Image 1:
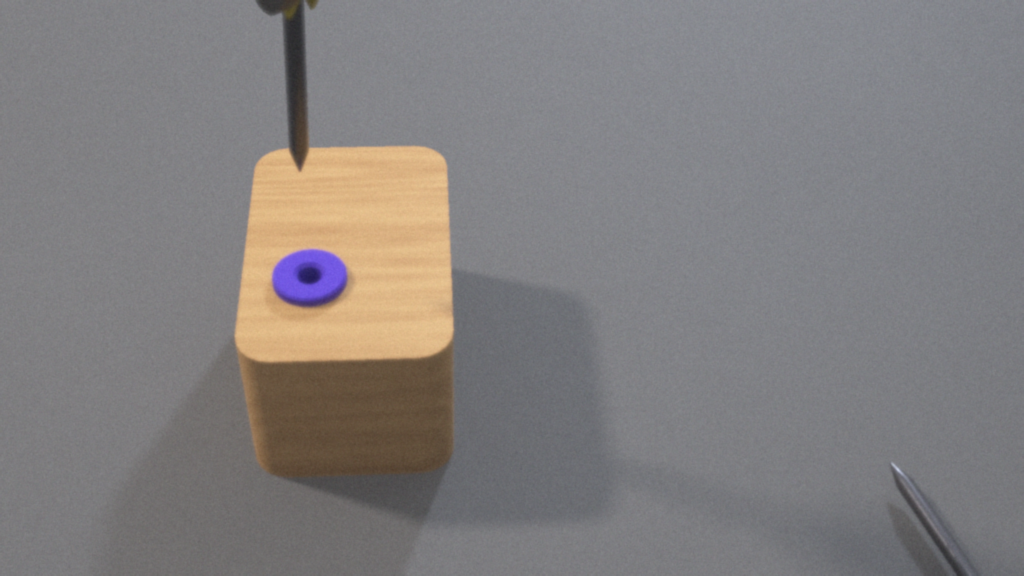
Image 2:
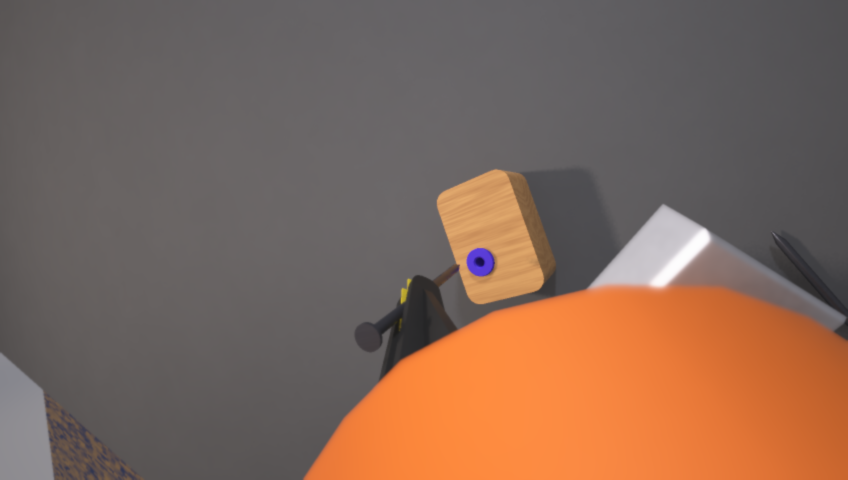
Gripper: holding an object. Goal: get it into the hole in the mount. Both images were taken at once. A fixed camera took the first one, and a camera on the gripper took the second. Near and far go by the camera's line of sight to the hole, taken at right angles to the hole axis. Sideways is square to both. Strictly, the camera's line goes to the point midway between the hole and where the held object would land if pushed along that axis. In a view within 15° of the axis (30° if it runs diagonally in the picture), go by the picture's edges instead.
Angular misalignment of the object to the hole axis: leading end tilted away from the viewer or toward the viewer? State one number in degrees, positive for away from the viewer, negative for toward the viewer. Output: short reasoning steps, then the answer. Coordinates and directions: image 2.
Leading end at (459, 265)
50 mm back along its center line: (405, 307)
If it were straight, that would be at (391, 295)
The difference has a component of 6.7 px toward the viewer
At about 2.75 px/mm, that's 6.7 / 2.75 = 2.4 mm
Its rear end leans asin(2.4 / 50) = 3° that way, so its leading end points away from the viewer
Final answer: 3
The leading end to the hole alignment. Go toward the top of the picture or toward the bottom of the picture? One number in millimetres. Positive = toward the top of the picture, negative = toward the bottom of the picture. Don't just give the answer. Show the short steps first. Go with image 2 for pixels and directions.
Leading end at (459, 265), hole at (479, 262)
Gap along the axis ≈ 21.5 mm
Pushed straight in, it lands at (477, 256)
Its miss has a component of 6.0 px toward the top of the picture
Scale that way ≈ 2.15 px/mm
Offset = 6.0 / 2.15 = 2.8 mm
Final answer: -2.8
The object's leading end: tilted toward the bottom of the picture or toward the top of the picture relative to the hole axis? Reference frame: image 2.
Up
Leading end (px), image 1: (300, 170)
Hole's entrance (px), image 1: (309, 273)
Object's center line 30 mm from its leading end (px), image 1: (294, 32)
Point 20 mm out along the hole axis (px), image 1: (299, 188)
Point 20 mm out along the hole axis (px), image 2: (462, 270)
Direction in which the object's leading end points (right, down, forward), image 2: [0.40, -0.19, 0.90]
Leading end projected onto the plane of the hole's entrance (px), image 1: (310, 262)
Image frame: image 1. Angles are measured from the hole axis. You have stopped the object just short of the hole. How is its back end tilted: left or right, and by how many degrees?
Right, 3°
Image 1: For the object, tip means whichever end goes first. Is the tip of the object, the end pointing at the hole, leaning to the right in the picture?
No
